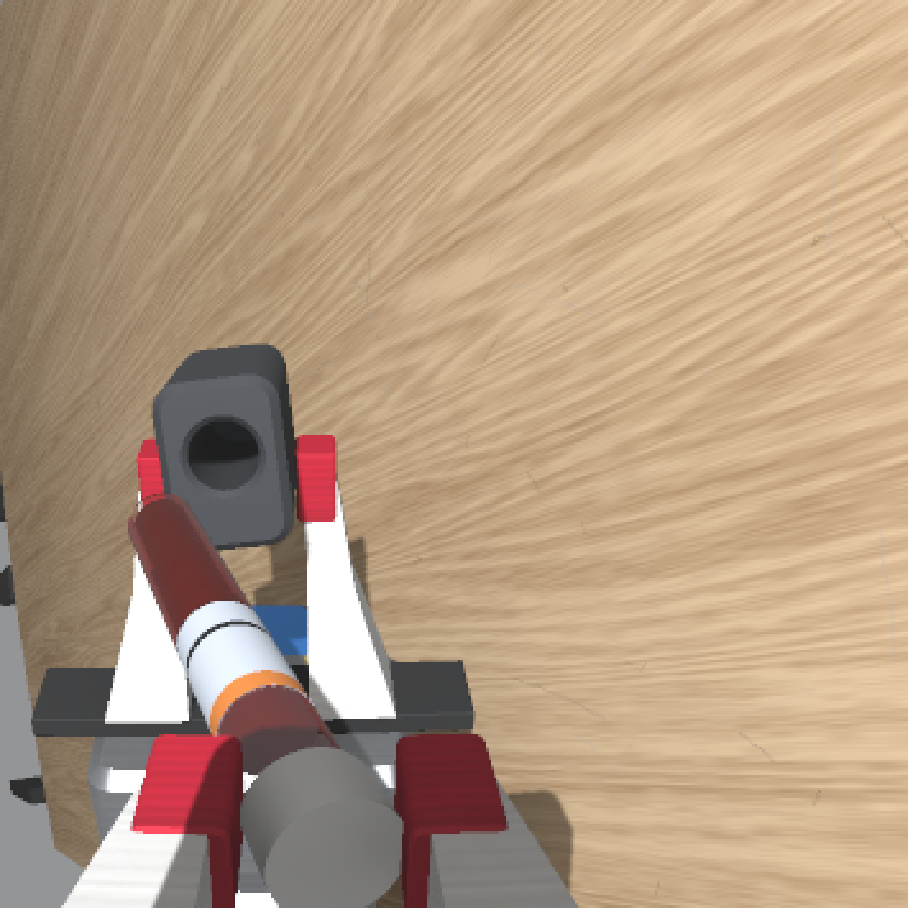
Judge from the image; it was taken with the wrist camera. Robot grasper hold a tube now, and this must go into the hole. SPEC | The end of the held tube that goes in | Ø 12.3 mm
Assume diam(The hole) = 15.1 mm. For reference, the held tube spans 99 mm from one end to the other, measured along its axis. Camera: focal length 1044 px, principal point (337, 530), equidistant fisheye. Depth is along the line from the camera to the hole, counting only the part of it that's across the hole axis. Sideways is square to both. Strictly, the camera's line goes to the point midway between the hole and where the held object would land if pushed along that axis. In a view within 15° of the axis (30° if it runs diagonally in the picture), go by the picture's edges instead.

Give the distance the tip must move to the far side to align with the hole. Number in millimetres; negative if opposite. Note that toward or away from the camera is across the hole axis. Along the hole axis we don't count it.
-7.2

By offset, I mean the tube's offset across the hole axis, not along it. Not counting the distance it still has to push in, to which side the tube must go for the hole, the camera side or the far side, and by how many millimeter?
To the camera side, 7.2 mm.

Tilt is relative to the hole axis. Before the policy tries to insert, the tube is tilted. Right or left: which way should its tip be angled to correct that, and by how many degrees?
Right, 17.0 degrees

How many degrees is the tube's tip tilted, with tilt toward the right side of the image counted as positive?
-17.0°
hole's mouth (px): (223, 457)
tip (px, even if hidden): (160, 523)
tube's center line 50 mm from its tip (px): (222, 644)
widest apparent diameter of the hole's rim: 73 px
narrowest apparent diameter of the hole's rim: 70 px
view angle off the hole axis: 15.3 degrees
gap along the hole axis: 31.5 mm
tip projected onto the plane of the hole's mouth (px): (182, 476)
